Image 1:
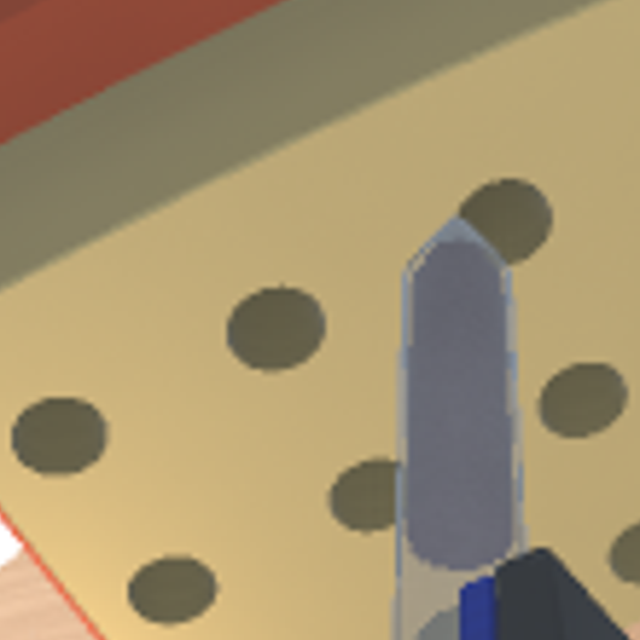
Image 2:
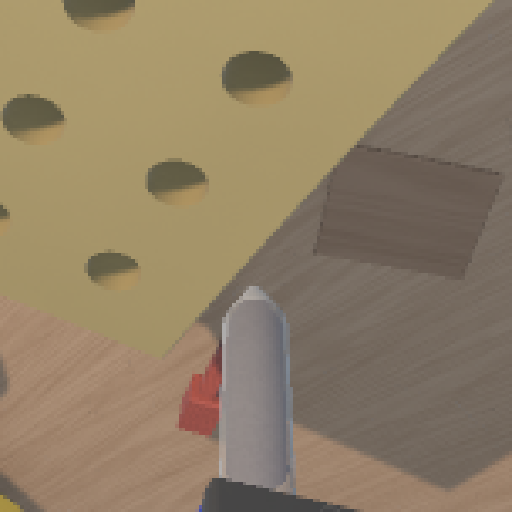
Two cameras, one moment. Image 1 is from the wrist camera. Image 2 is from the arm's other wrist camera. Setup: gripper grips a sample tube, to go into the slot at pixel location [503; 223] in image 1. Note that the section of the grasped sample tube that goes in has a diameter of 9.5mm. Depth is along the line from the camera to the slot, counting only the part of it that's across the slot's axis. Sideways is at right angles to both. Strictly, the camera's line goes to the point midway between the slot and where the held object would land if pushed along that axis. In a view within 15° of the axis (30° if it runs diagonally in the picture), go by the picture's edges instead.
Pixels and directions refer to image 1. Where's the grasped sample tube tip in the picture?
(456, 227)

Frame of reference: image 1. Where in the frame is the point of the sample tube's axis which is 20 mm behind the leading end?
(458, 368)

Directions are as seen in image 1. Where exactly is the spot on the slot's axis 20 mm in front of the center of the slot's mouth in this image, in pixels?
(554, 322)

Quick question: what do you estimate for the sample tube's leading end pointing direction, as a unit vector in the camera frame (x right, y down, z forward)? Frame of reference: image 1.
[0.00, -0.79, 0.62]

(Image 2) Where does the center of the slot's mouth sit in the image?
(177, 184)

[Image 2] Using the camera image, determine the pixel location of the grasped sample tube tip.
(254, 291)

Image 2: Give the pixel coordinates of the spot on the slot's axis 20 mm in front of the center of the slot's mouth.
(158, 269)

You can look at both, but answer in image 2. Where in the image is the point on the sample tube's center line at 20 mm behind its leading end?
(255, 373)

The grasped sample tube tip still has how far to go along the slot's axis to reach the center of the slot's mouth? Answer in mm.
20 mm

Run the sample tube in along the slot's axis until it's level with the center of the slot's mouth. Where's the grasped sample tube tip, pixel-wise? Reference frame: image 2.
(266, 204)

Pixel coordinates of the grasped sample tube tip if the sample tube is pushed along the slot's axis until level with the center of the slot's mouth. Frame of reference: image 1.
(410, 132)

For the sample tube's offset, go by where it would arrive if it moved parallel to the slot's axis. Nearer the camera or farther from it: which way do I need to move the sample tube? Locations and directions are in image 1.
Farther from it.

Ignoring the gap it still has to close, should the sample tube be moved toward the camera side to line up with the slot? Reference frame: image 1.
No

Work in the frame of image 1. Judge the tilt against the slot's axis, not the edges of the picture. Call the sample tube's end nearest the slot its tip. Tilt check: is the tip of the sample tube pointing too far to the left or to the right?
right

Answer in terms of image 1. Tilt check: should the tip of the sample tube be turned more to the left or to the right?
left

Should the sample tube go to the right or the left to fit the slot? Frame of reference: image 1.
It should go to the right.

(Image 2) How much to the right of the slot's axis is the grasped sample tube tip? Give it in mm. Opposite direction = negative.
15
